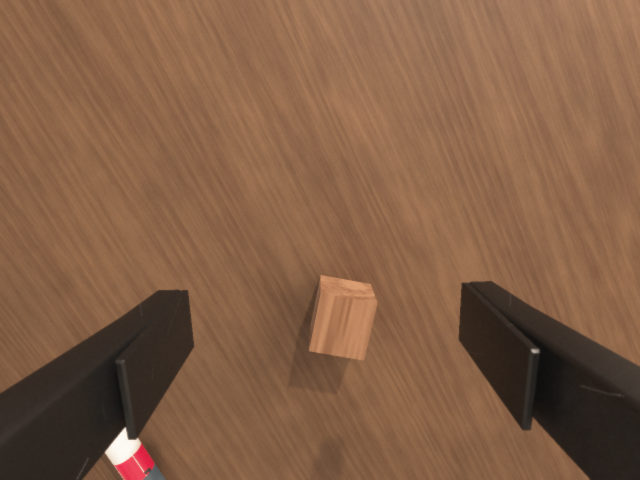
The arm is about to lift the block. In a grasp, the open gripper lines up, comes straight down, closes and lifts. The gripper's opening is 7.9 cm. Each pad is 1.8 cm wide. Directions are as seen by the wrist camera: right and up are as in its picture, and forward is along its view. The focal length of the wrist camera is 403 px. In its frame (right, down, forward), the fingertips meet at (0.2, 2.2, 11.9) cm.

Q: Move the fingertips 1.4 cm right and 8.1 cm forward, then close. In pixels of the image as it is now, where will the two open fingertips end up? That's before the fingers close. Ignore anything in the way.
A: (271, 286) and (430, 282)

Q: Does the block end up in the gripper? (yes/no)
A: yes

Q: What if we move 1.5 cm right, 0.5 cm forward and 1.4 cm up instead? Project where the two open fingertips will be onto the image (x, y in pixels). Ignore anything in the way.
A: (245, 270) and (501, 263)

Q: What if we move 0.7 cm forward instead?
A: (199, 313) and (451, 307)
